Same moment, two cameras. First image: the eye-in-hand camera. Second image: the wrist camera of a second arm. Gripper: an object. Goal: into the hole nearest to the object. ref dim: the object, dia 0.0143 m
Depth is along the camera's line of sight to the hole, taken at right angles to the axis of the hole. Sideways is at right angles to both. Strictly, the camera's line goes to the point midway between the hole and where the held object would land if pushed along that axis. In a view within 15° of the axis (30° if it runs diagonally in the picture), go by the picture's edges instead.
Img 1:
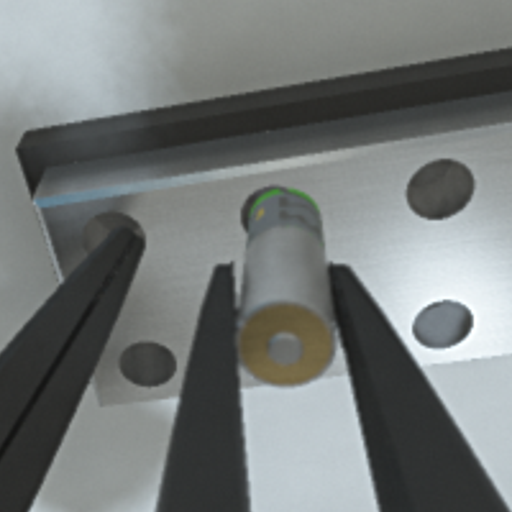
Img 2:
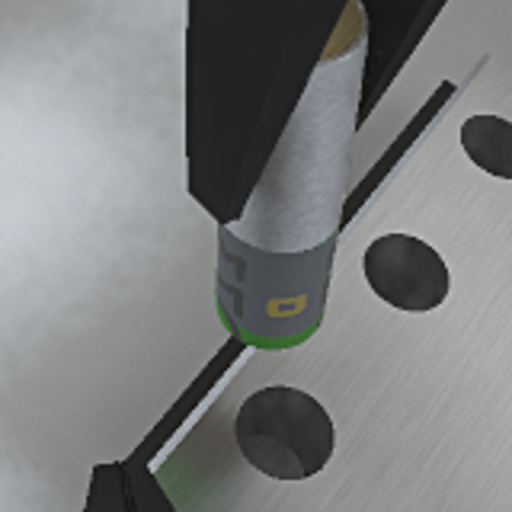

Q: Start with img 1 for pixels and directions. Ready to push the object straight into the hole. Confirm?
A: No. Tilt the object's rear end 3 degrees right and 8 degrees farther from the camera, pivoting on its tip. Move the object 2 mm left and 10 mm farther from the camera. Then slide it straight in.
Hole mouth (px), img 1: (273, 215)
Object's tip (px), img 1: (285, 221)
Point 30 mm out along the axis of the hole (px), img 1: (283, 286)
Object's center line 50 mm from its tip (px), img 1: (285, 346)
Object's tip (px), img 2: (270, 304)
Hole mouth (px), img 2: (285, 432)
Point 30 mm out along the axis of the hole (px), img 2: (340, 331)
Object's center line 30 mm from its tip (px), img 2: (284, 152)
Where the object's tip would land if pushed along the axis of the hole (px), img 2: (238, 381)
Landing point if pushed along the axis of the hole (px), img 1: (277, 174)

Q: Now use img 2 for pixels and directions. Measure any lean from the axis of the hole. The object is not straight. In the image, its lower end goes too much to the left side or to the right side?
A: right

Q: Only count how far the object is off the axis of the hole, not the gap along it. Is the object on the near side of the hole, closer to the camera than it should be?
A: No

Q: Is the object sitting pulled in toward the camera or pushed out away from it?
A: Pushed out away from the camera, 4 mm.
